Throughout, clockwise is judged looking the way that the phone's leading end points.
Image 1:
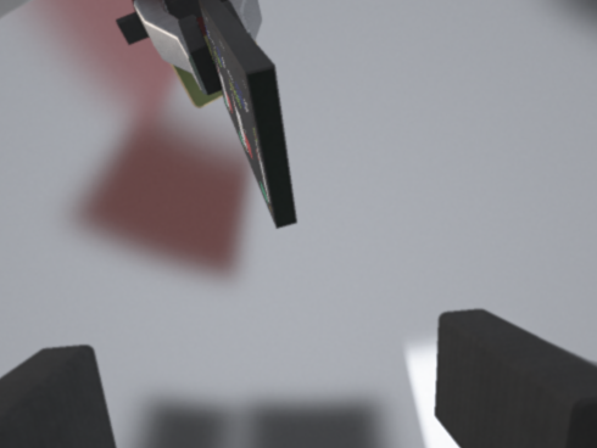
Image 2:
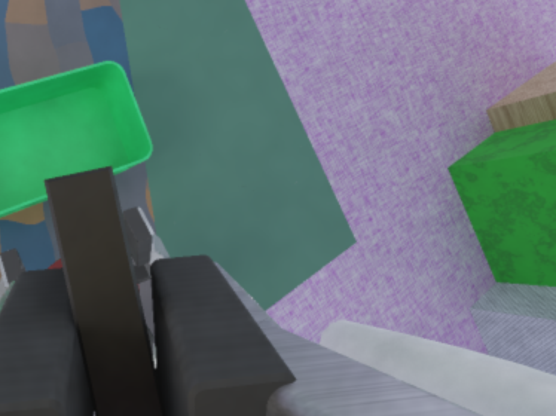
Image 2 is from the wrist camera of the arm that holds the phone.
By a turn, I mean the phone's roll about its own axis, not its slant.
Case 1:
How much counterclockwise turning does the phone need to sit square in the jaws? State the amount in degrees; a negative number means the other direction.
-7
